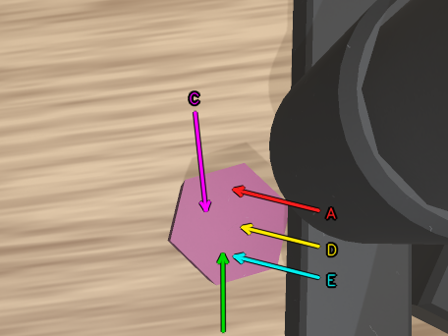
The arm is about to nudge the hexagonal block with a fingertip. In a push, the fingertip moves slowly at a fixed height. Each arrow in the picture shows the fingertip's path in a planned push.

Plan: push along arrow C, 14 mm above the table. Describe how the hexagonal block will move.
It slides, and turns counterclockwise by about 15° (seen from above).

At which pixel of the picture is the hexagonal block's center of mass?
(225, 224)

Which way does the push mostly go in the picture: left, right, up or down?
down
